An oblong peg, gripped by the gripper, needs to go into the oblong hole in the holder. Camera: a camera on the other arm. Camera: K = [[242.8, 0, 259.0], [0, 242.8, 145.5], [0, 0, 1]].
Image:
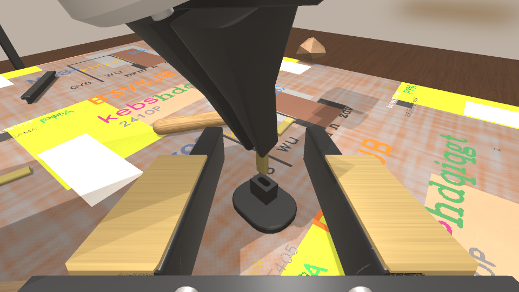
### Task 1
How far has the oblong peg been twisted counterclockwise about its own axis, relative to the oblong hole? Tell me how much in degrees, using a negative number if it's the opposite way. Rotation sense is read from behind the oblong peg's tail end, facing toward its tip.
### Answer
1

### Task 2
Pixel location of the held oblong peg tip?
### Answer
(262, 171)

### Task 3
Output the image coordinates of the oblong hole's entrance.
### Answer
(263, 181)

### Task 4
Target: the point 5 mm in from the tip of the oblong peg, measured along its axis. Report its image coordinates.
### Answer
(262, 163)

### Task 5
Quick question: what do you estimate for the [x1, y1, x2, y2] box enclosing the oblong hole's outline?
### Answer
[257, 176, 270, 186]

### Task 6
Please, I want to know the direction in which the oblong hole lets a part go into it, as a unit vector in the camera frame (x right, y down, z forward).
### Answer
[0.00, 0.79, 0.61]

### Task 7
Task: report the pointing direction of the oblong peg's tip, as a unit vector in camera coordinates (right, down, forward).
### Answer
[0.01, 0.87, 0.49]

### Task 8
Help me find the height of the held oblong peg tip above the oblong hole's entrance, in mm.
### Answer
6.8 mm

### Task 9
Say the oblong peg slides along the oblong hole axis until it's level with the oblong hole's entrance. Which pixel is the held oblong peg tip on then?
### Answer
(262, 180)

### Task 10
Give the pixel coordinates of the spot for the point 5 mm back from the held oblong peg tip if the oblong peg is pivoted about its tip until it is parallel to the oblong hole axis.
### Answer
(262, 163)

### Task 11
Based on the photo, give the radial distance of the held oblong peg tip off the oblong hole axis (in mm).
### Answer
1.2 mm
